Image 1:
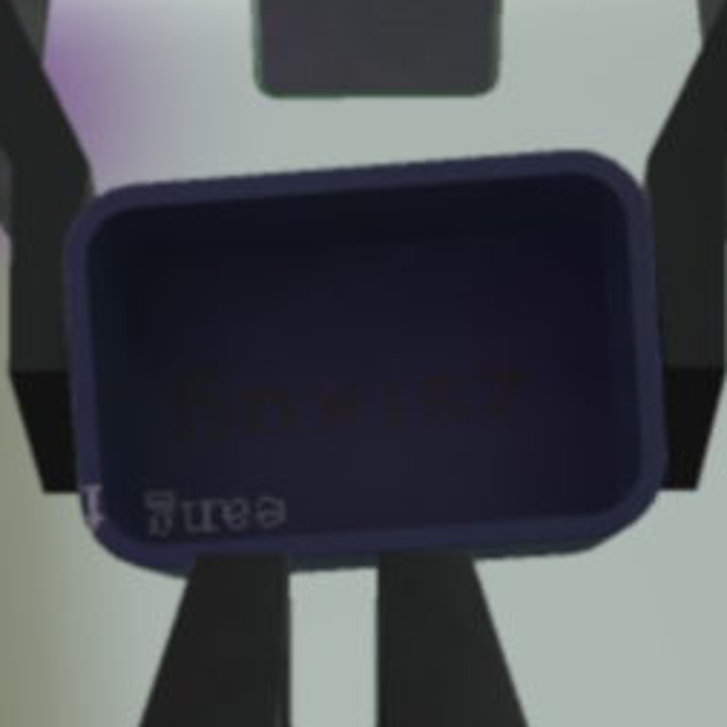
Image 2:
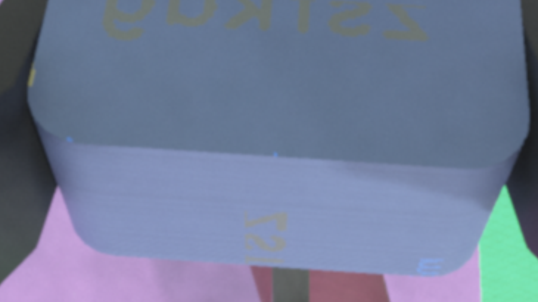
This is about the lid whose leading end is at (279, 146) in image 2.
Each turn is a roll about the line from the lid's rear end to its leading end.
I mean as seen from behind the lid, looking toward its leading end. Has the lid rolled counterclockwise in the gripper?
no
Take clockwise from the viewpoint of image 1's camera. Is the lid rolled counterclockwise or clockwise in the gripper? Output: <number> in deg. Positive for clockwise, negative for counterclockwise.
-4
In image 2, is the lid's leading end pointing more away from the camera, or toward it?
away
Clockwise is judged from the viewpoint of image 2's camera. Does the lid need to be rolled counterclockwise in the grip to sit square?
yes
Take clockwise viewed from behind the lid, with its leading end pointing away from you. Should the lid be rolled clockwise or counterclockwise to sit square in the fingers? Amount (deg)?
counterclockwise, 4 degrees
